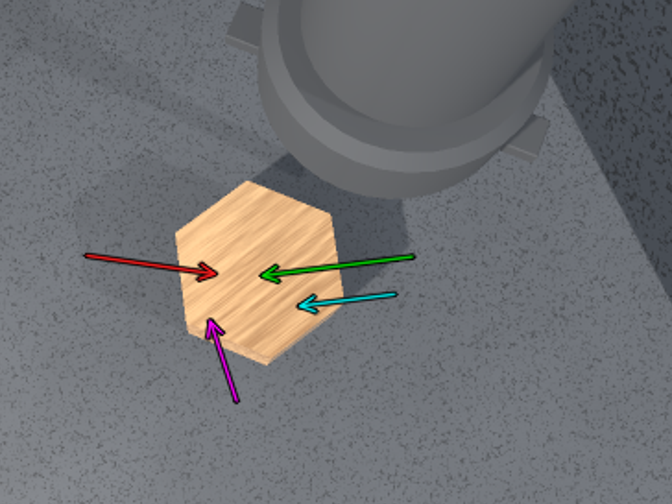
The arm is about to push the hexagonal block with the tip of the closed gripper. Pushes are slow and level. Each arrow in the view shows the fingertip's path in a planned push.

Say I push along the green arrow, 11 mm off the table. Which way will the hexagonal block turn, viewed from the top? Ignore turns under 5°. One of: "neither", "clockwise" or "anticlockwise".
neither
